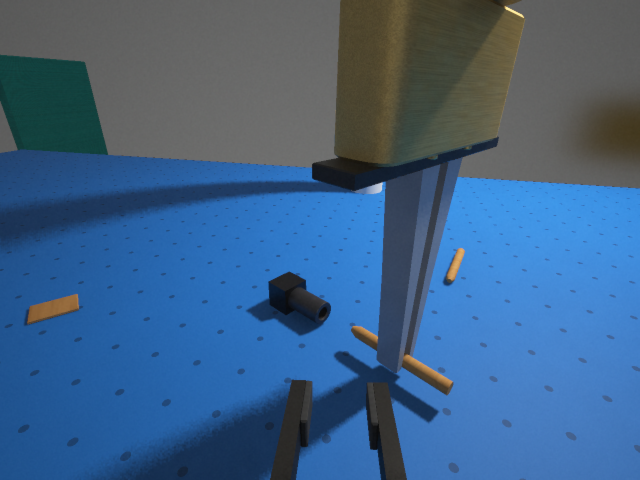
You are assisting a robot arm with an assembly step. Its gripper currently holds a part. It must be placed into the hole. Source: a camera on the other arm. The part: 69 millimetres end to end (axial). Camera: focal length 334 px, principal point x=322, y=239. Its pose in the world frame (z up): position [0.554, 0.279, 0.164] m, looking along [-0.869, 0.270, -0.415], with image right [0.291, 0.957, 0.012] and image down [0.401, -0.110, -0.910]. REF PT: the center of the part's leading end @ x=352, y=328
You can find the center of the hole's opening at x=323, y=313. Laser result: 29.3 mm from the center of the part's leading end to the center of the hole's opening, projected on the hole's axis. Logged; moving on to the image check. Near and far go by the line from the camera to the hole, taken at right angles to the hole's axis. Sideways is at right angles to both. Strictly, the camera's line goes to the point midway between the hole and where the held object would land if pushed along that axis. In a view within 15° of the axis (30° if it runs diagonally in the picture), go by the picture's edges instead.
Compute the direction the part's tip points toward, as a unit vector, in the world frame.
[-0.87, -0.49, 0.02]
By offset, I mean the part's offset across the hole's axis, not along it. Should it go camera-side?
No.
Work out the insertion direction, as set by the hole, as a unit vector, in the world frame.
[-0.86, -0.50, 0.00]
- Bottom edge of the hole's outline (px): x=320, y=319
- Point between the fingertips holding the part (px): x=394, y=360
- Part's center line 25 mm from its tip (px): x=383, y=347
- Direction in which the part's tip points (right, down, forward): [-0.72, -0.31, 0.62]
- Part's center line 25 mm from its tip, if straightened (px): x=384, y=346
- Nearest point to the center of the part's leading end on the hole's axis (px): x=354, y=331
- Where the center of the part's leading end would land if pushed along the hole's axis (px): x=321, y=310
